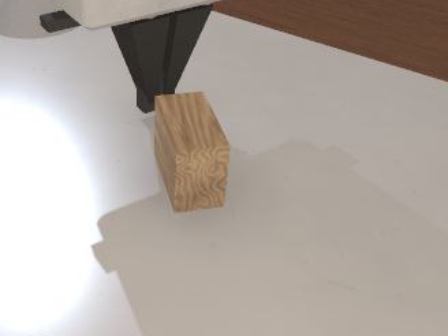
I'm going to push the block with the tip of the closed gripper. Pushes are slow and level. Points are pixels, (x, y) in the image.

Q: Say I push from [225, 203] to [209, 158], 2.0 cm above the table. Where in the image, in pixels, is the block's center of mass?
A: [188, 150]

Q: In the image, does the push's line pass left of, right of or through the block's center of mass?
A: Right of it

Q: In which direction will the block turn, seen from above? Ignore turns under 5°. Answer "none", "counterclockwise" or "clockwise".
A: counterclockwise
